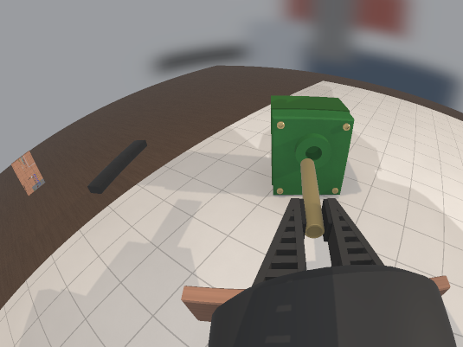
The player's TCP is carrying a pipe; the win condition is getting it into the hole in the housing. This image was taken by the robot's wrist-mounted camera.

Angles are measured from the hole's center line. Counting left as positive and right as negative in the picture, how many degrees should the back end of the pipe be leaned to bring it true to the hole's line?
-3.0°
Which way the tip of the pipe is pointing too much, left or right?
It points too much to the right.
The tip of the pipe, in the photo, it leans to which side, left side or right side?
right
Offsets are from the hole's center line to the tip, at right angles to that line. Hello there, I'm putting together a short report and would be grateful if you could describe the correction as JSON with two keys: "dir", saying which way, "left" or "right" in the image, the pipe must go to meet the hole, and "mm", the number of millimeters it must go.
{"dir": "right", "mm": 6}
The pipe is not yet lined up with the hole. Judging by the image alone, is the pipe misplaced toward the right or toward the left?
Toward the left
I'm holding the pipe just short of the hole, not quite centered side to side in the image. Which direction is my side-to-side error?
Leftward.
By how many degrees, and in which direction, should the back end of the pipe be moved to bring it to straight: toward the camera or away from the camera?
4.2°, away from the camera
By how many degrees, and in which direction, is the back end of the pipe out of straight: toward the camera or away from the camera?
4.2°, toward the camera
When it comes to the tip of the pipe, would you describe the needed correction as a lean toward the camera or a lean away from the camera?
Toward
